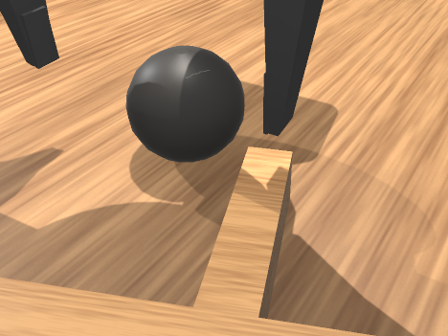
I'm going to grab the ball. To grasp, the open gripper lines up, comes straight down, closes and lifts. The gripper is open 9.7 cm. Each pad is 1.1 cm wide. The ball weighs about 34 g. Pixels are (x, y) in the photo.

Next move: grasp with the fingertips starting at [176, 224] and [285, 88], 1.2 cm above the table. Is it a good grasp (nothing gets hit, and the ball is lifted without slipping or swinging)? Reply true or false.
false
